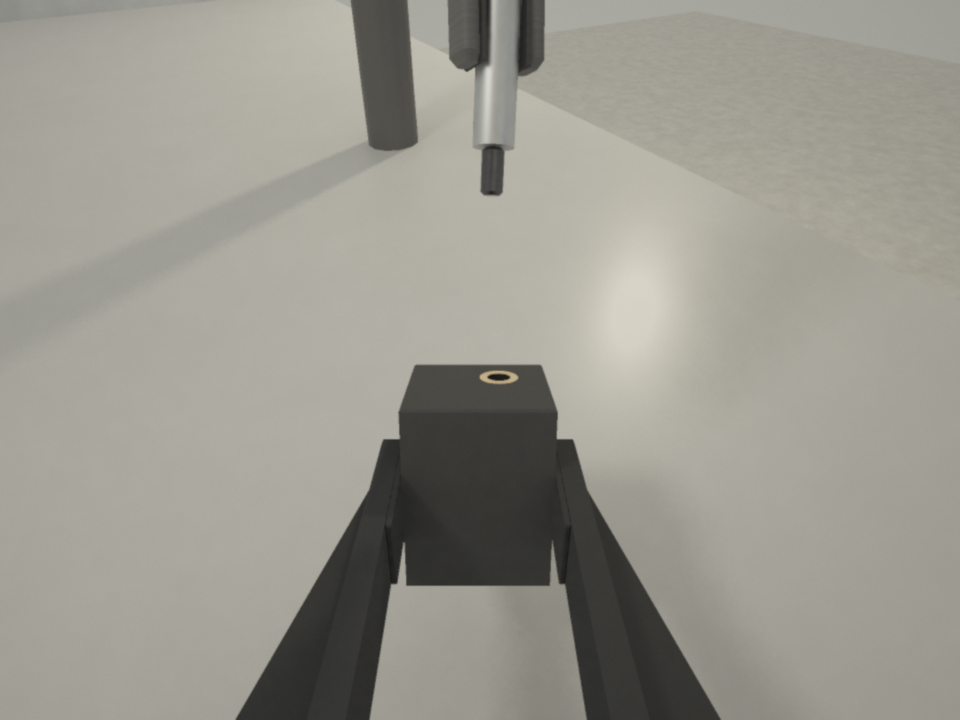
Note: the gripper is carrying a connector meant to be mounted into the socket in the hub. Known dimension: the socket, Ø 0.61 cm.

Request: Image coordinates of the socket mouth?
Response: [498, 377]
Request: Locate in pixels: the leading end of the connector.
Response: [491, 195]
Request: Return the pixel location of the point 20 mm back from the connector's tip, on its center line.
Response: [495, 107]
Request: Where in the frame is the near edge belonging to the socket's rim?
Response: [498, 381]
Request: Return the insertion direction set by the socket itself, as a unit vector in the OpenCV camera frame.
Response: [0.00, 0.95, 0.30]
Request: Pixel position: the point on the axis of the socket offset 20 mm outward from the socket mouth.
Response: [499, 300]
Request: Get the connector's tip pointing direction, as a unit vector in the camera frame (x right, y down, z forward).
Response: [-0.04, 0.98, 0.19]
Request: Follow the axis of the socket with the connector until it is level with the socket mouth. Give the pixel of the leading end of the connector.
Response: [490, 371]
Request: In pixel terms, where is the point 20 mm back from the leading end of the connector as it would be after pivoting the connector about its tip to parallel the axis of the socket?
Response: [492, 105]
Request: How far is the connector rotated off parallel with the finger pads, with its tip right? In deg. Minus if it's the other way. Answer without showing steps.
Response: -3.7
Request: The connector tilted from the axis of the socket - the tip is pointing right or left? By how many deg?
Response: 2.0° left
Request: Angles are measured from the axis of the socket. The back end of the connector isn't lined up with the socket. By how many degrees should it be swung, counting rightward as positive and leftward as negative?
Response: -2.0°
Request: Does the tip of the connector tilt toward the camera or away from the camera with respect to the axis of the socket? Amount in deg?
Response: 6.9° toward
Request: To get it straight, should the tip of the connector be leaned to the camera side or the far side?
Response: Lean it 6.9° to the far side.
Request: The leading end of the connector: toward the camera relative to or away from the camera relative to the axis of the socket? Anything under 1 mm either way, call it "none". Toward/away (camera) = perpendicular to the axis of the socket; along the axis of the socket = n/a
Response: Away
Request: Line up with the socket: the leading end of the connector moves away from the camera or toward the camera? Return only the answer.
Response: Toward
